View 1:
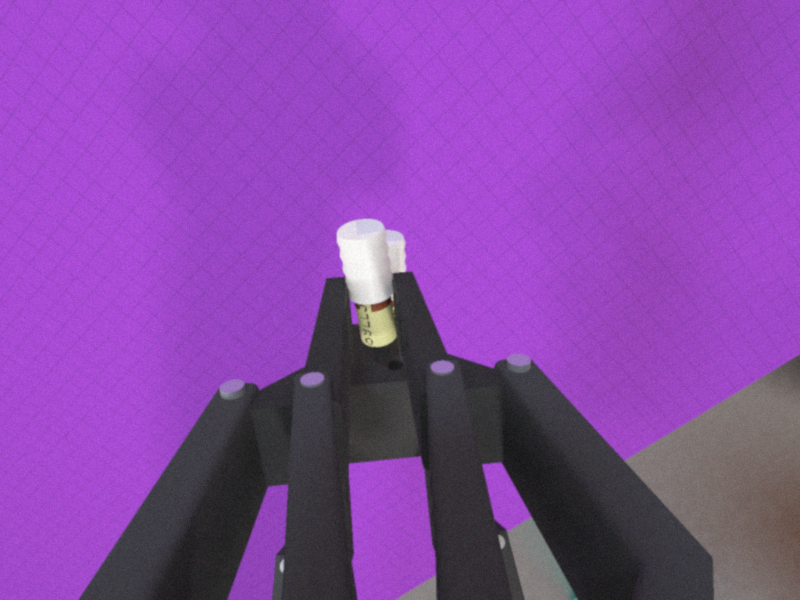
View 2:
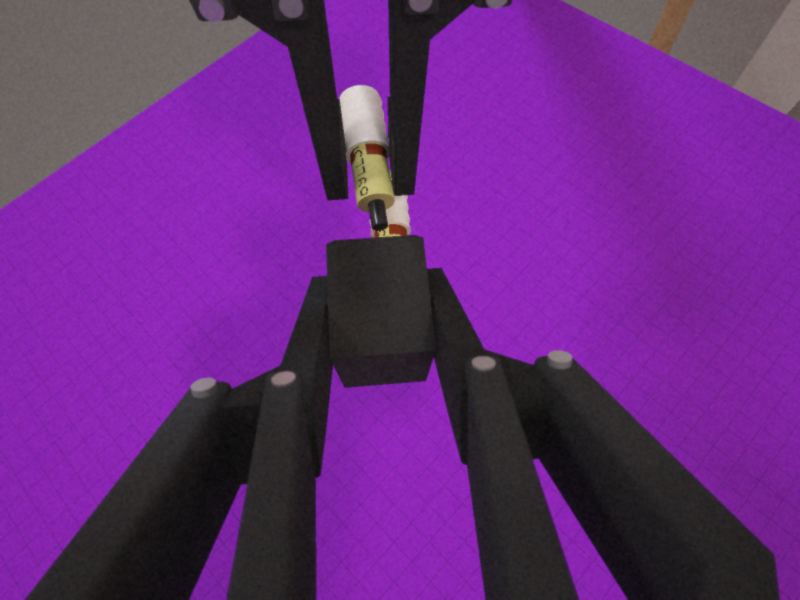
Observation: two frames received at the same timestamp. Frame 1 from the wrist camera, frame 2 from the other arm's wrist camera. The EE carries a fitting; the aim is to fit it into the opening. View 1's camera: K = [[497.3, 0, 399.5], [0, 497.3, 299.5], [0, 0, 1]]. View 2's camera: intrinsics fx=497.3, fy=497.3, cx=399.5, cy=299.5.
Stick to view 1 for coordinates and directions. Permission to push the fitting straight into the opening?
Not yet. Tilt the fitting's back end 4° right and 3° away from the camera, pivoting on its tip. Shift the fitting 3.9 mm right and 2.0 mm away from the camera. Then push it straight in.
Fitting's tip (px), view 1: (382, 354)
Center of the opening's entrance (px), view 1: (394, 365)
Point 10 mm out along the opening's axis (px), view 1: (393, 341)
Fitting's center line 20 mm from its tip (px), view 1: (373, 305)
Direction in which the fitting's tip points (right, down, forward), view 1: [0.11, 0.82, 0.56]
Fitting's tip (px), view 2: (380, 227)
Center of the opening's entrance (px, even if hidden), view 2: (394, 249)
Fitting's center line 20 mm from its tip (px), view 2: (370, 169)
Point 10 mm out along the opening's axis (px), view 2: (392, 220)
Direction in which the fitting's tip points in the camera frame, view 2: [0.16, 0.94, -0.30]
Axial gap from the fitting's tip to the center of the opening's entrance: 6.8 mm
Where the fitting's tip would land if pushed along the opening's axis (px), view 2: (381, 247)
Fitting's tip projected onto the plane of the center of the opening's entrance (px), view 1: (383, 369)
